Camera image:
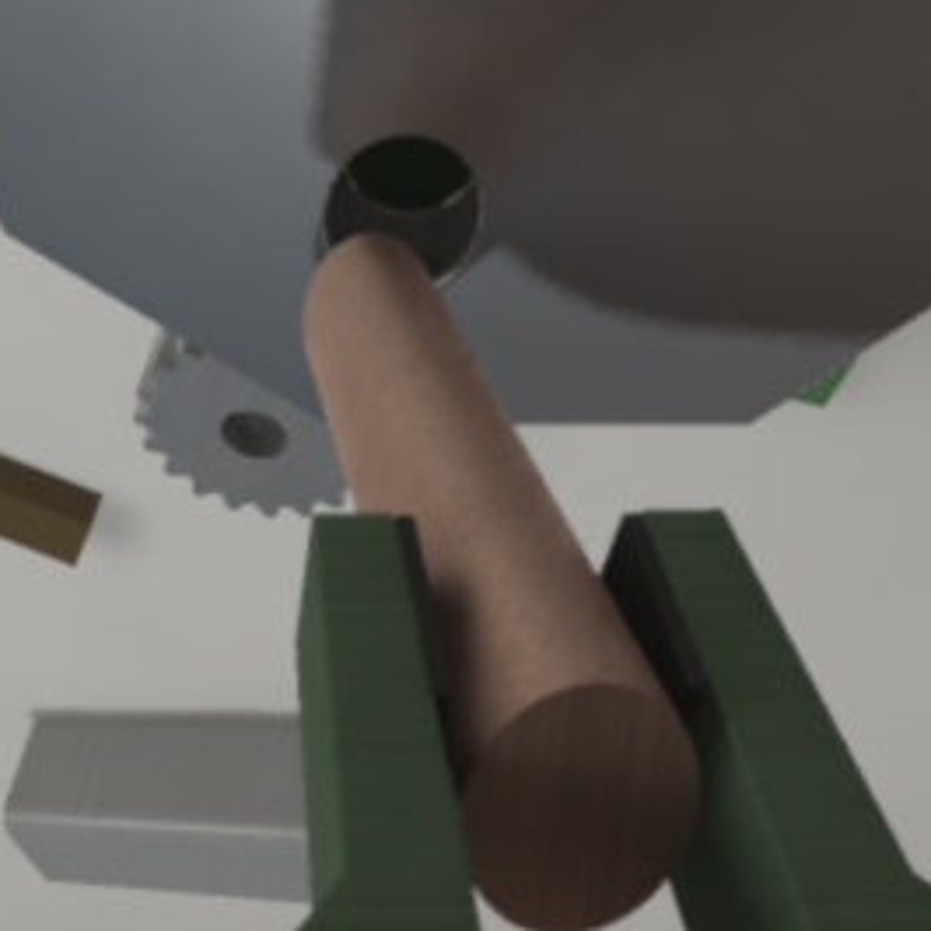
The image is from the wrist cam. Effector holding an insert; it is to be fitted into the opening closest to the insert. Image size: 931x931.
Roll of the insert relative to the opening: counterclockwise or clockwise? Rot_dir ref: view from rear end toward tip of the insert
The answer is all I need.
Counterclockwise
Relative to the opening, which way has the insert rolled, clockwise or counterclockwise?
Counterclockwise
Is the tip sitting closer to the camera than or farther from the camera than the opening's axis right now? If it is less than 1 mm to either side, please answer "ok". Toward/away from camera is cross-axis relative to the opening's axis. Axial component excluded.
Farther
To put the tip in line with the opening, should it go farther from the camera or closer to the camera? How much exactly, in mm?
Closer, 9.1 mm
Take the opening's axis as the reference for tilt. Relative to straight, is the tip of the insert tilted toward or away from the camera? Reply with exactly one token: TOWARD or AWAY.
AWAY
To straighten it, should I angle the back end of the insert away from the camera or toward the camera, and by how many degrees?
Away from the camera, 18 degrees
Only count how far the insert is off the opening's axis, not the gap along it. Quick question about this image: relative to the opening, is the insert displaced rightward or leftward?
It's displaced leftward.
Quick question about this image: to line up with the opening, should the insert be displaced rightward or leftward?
It should be displaced rightward.
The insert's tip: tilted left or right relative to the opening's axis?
Left
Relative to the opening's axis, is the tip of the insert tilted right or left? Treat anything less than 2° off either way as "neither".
Left
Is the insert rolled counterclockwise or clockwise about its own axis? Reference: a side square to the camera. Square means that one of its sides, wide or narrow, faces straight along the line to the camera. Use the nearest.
Clockwise
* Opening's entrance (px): [400, 219]
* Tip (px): [367, 318]
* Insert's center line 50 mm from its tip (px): [451, 515]
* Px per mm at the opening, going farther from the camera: 5.2
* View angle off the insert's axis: 29°
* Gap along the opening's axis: 13.3 mm
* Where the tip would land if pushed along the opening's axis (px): [378, 262]
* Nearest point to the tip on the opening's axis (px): [390, 275]
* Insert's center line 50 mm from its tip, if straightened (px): [315, 595]
